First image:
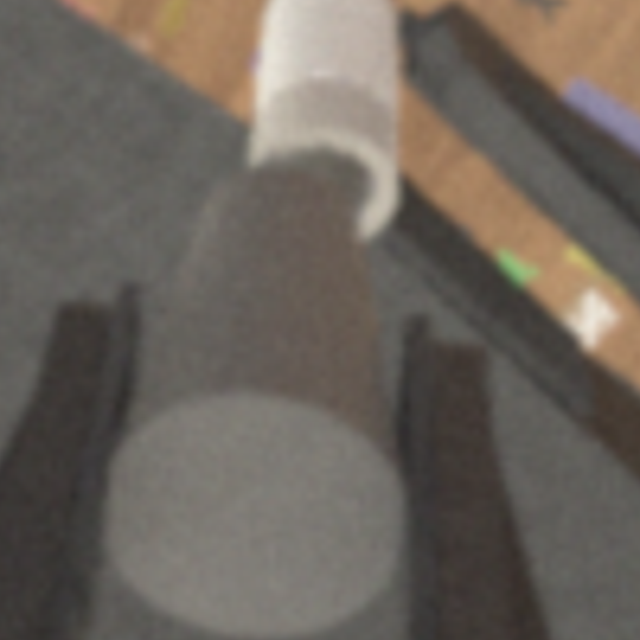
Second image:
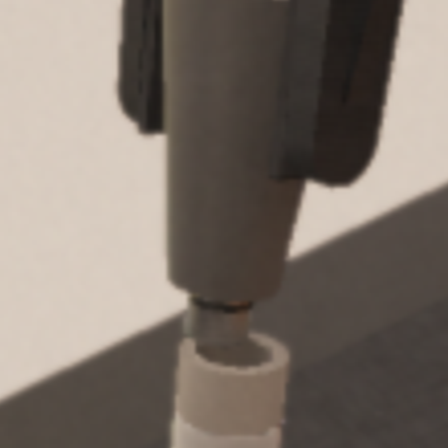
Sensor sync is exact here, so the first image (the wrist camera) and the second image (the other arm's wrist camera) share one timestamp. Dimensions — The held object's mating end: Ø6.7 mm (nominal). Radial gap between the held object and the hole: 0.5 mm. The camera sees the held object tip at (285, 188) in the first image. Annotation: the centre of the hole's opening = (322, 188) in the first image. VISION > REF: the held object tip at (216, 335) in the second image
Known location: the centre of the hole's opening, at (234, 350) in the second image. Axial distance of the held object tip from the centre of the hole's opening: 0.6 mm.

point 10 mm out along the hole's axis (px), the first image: (318, 272)
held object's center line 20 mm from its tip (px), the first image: (269, 353)
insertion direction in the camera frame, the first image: [0.07, -0.47, 0.88]
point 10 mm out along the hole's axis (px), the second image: (242, 258)
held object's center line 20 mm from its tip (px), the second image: (238, 147)
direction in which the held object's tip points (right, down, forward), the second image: [-0.10, 0.96, 0.26]
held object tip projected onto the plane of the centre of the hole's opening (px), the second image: (216, 341)
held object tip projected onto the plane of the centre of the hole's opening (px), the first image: (285, 184)
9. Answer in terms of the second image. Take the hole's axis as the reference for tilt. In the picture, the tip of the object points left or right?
left
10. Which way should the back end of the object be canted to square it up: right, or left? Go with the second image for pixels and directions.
It should be canted left.
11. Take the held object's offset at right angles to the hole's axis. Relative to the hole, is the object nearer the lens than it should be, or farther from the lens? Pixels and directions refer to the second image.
Farther
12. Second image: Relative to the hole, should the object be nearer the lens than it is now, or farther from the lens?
Nearer
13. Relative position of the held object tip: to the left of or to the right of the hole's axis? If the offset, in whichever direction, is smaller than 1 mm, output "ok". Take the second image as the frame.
left
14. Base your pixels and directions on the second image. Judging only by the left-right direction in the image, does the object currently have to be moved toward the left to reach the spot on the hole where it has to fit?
No
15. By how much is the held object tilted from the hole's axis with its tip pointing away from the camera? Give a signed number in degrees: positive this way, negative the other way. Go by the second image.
-3
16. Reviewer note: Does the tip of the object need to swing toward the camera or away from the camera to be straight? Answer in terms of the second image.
The tip needs to swing 3° away from the camera.
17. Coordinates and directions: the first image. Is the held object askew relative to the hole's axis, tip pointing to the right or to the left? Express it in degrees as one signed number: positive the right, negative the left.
1
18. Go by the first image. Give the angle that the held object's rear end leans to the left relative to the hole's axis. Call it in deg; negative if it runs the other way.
1
